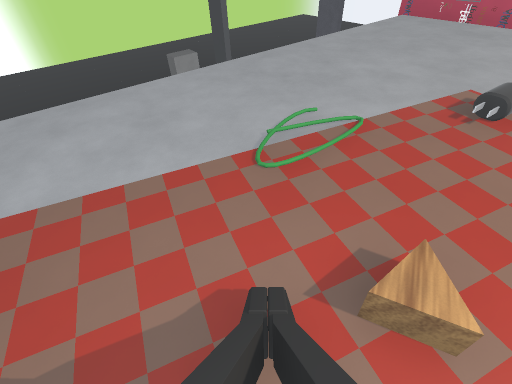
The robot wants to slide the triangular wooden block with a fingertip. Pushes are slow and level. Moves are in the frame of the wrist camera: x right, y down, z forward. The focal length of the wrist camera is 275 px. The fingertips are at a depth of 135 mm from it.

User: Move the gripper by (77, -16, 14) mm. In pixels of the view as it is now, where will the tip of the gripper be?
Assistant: (408, 267)

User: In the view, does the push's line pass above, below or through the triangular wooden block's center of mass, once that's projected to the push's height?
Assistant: Above it

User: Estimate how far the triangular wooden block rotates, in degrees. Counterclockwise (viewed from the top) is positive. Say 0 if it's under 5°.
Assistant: -27
